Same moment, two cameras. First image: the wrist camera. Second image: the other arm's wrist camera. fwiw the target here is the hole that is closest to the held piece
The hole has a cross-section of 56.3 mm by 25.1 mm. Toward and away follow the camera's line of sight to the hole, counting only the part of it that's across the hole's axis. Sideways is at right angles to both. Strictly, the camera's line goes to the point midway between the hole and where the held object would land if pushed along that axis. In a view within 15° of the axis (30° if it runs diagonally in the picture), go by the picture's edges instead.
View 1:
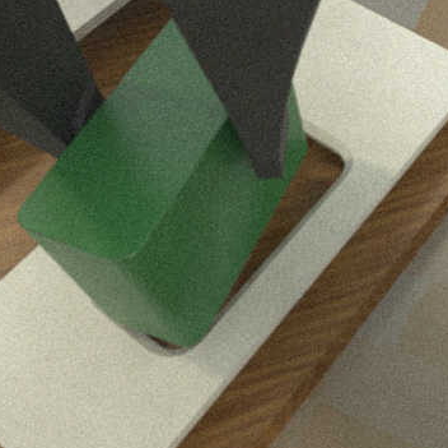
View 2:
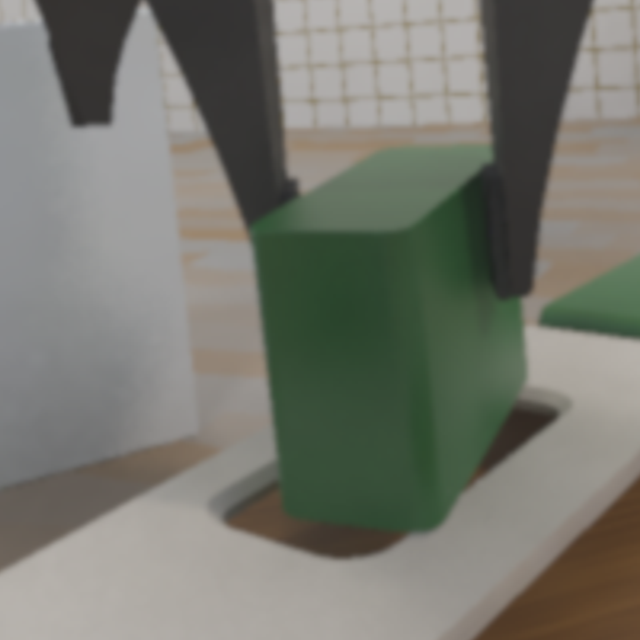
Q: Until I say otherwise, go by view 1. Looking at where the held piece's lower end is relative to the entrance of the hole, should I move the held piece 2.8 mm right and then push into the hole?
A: Not yet. Roll the held piece 15° clockwise, as seen from its tail end. Then make that move, and guide it straight in.
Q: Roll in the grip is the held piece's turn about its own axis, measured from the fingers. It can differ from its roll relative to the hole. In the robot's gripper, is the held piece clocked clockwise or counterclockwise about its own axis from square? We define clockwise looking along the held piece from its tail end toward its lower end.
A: clockwise
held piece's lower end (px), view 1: (214, 222)
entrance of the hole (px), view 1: (228, 219)
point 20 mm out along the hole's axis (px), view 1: (203, 170)
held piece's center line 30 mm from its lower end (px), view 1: (174, 139)
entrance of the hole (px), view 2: (402, 449)
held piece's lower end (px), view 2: (418, 435)
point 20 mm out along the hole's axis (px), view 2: (391, 313)
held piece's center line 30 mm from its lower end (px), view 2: (397, 233)
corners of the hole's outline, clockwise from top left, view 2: (204, 510), (433, 373), (571, 398), (358, 559)
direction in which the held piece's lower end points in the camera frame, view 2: [0.11, 0.99, 0.12]
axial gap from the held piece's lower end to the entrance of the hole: 1.4 mm
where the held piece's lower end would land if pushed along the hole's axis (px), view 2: (419, 444)
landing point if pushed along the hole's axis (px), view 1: (216, 225)
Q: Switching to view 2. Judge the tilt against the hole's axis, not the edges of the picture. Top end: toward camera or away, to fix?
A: away
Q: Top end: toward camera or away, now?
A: toward
